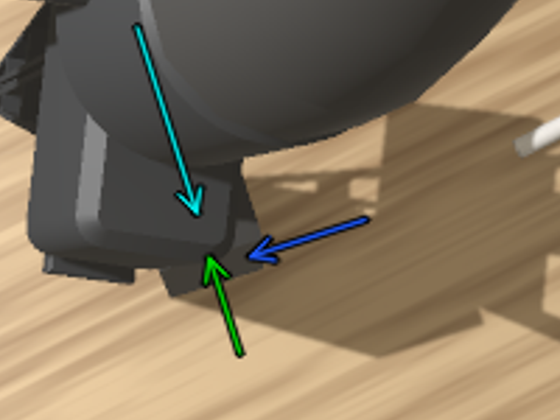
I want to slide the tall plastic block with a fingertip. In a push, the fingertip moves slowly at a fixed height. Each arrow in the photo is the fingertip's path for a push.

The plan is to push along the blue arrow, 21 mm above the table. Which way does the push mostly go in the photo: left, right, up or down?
left

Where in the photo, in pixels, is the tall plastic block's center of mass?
(200, 227)

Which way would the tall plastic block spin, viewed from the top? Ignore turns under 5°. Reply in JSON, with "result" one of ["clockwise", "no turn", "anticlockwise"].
{"result": "clockwise"}
